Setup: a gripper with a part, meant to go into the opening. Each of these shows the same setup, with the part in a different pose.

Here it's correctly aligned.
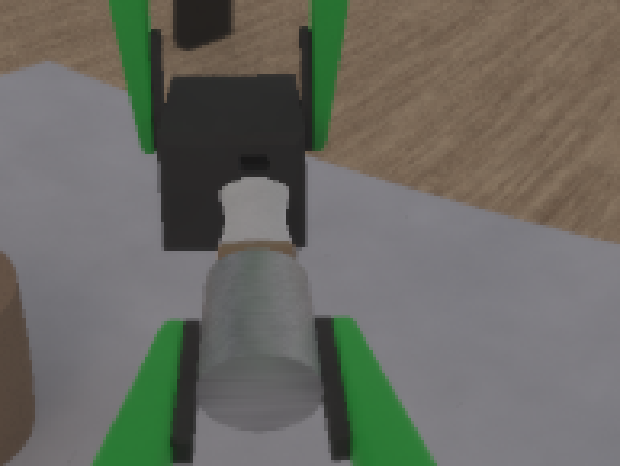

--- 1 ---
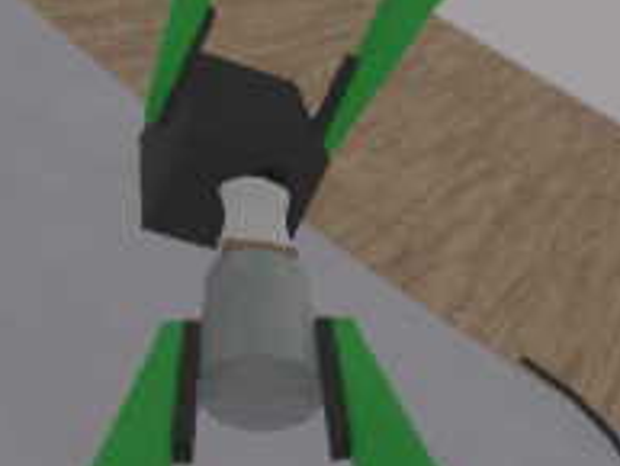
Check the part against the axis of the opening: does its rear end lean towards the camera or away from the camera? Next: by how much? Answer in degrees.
7.6° towards

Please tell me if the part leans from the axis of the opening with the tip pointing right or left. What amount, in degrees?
5.0° right

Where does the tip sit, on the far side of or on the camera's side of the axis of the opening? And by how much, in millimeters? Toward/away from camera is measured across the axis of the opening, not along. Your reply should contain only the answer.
2.5 mm to the camera's side
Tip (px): (254, 183)

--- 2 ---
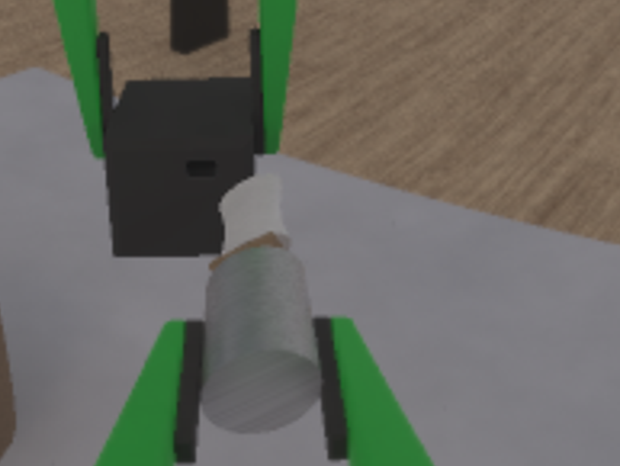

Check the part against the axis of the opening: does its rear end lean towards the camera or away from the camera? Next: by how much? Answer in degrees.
0.2° towards

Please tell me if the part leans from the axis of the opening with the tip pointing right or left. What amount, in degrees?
0.3° left

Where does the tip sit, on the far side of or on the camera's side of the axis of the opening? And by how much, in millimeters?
0.3 mm to the far side
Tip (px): (250, 185)

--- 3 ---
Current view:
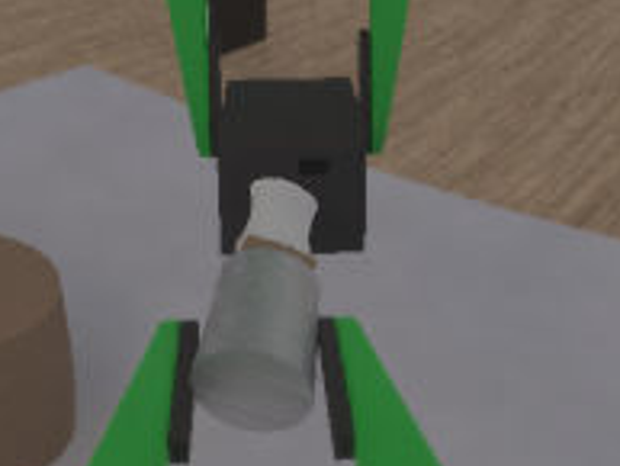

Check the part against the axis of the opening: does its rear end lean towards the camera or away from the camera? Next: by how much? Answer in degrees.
0.8° towards

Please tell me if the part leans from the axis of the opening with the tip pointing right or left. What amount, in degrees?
3.7° right

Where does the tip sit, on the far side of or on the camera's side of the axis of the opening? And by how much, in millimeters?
0.1 mm to the far side
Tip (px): (285, 187)

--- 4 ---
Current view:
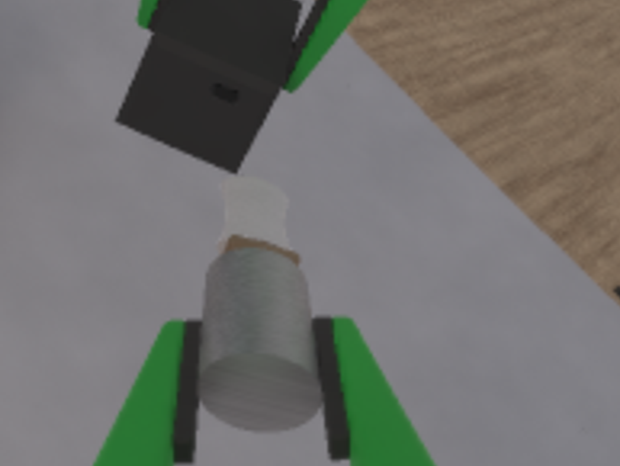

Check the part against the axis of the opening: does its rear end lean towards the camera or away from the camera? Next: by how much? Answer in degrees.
16.0° towards

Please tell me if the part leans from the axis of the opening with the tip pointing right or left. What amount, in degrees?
5.2° left

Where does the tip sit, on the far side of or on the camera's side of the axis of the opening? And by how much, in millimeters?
1.2 mm to the far side
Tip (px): (254, 183)

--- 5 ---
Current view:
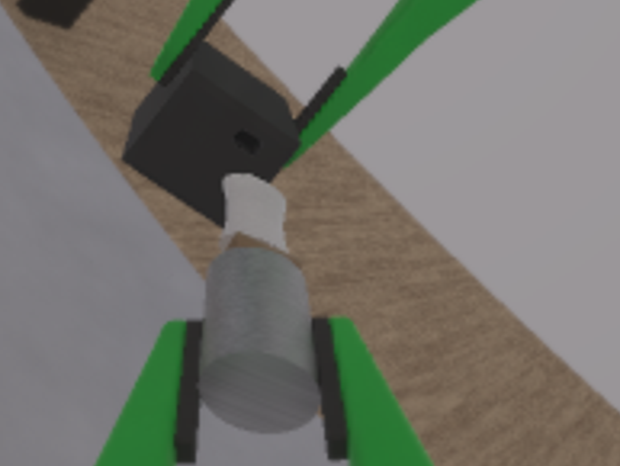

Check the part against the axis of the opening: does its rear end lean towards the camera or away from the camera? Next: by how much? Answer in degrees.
2.9° away

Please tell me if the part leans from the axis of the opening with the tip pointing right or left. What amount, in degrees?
2.8° right

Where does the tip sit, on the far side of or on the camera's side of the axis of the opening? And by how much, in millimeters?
0.2 mm to the camera's side
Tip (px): (254, 183)

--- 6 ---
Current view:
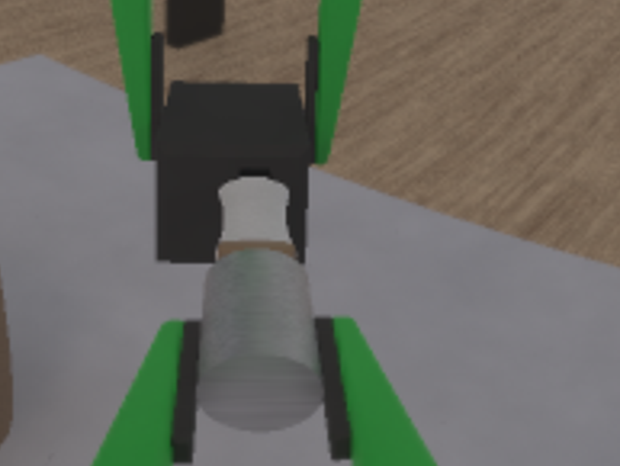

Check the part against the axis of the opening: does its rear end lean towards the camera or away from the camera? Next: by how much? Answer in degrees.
0.2° away

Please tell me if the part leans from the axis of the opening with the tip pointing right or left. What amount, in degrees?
0.1° left

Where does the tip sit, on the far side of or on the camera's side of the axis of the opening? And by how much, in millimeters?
0.0 mm
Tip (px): (253, 183)

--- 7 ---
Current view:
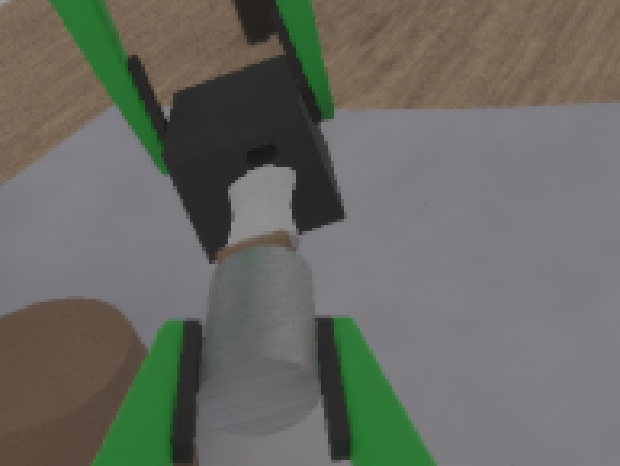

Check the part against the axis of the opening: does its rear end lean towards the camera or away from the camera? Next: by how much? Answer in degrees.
1.4° away

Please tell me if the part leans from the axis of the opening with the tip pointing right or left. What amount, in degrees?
1.9° right

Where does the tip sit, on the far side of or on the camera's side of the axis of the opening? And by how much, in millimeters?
0.2 mm to the far side
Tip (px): (262, 173)
